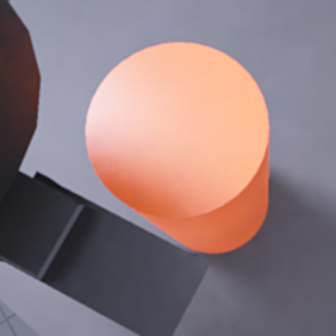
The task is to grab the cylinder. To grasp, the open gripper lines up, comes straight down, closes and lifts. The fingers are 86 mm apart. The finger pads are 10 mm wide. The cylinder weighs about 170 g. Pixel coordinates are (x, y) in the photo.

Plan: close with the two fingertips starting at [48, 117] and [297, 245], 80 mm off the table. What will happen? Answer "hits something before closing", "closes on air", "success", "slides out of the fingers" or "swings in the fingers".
success
